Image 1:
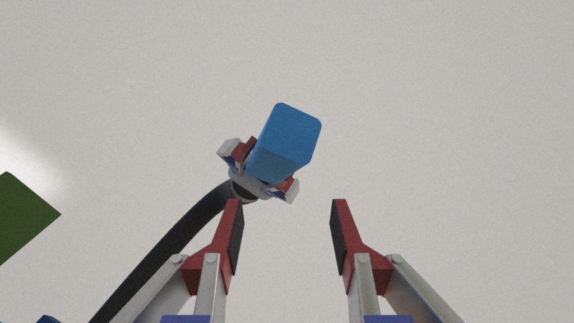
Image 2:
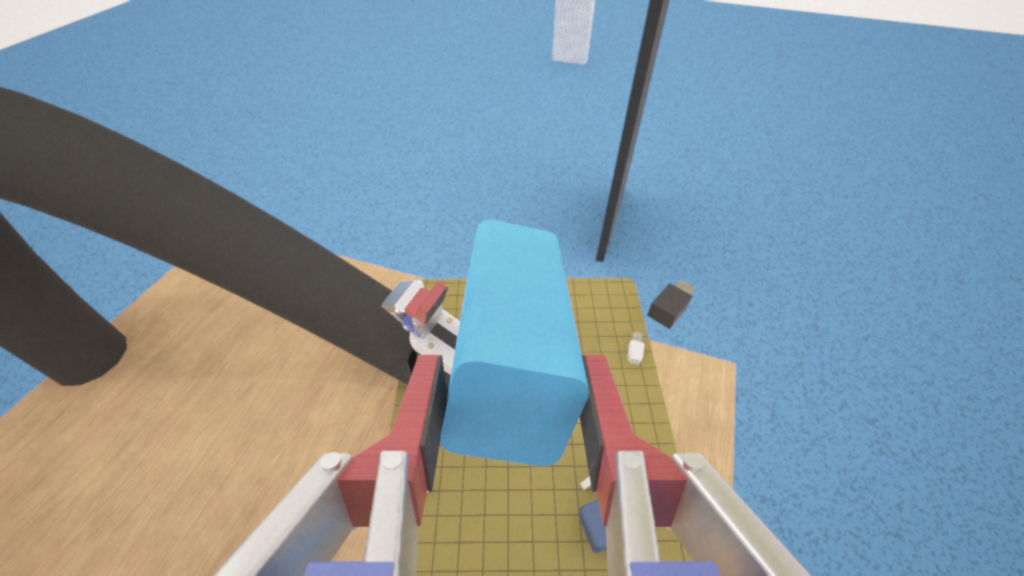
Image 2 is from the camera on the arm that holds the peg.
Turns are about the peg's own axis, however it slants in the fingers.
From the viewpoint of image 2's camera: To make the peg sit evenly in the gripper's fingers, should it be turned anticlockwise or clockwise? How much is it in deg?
Anticlockwise, 12.9°
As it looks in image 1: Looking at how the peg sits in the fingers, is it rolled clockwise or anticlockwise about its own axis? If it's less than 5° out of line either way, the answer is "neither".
Anticlockwise
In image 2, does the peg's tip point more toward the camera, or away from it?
Away
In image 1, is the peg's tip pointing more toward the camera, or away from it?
Toward
